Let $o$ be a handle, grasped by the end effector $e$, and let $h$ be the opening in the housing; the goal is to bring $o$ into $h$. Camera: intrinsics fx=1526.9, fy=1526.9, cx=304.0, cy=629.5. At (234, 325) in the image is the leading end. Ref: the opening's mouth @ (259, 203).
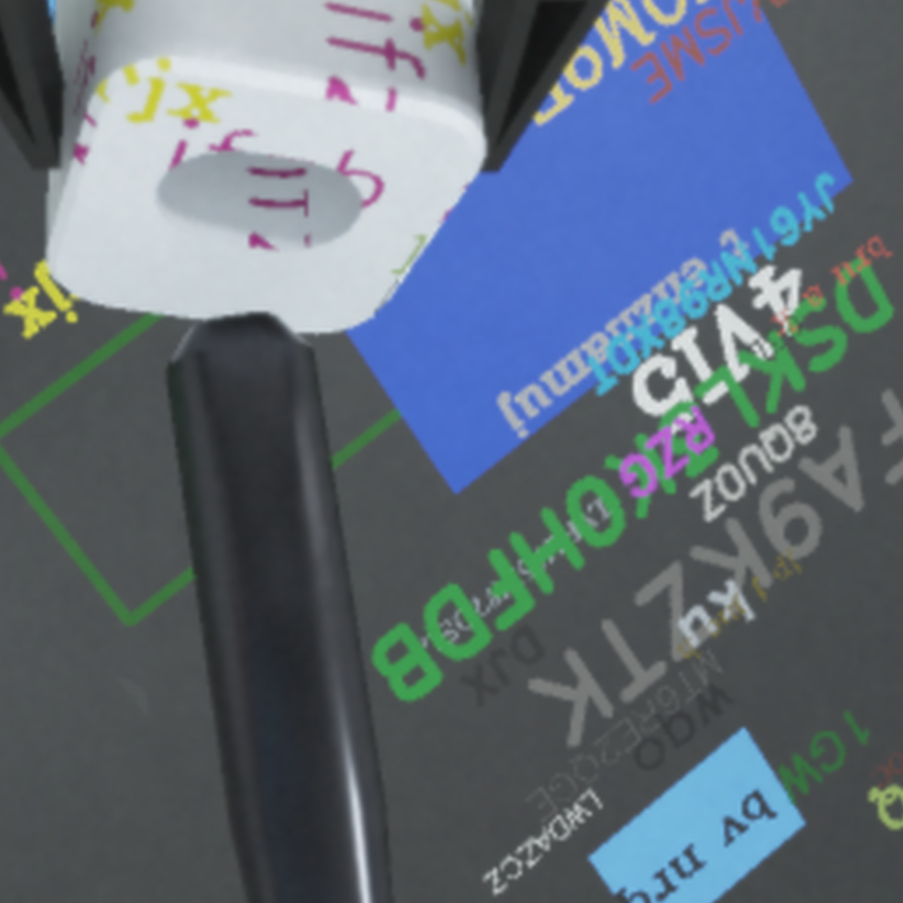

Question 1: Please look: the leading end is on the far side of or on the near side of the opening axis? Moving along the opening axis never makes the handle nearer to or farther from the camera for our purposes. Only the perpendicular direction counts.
Far side

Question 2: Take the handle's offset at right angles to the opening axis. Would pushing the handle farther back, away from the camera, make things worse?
Yes

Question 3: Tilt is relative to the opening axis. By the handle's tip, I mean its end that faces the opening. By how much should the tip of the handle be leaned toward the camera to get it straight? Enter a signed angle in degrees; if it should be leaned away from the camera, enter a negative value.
-9°

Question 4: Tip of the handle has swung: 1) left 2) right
1

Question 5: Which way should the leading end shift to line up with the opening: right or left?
Right

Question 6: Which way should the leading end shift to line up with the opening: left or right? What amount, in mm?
Right, 3 mm

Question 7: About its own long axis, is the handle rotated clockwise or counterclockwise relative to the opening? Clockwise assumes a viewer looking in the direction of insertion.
Counterclockwise

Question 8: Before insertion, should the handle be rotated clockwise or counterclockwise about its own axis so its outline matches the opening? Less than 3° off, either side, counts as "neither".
Clockwise

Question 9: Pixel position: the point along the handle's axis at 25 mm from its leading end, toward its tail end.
(270, 569)

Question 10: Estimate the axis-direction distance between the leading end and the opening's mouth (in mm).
9 mm

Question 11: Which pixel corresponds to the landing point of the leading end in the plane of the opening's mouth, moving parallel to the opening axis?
(233, 246)

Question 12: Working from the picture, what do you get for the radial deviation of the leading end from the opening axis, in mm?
8 mm
